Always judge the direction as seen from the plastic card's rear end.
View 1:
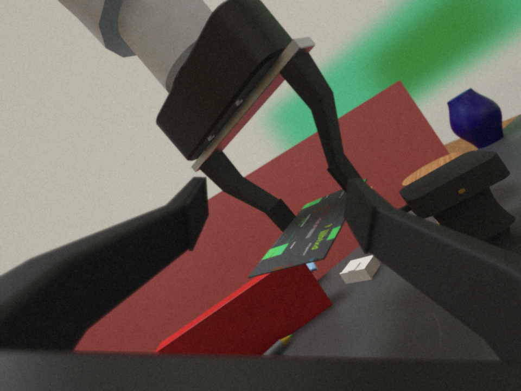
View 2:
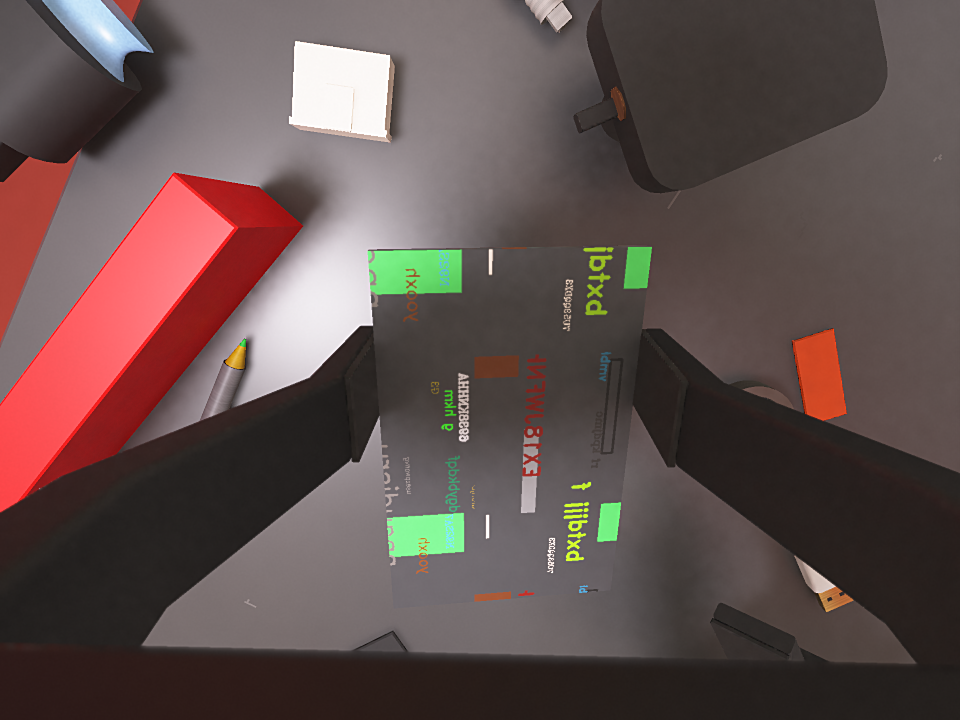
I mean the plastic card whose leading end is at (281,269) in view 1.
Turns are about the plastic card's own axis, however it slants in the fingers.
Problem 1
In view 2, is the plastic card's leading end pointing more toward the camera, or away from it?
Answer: Away
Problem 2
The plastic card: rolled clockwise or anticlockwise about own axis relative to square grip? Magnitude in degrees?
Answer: Anticlockwise, 8°
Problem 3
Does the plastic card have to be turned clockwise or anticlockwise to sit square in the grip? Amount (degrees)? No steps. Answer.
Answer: Clockwise, 8°
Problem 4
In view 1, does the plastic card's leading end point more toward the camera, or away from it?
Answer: Toward
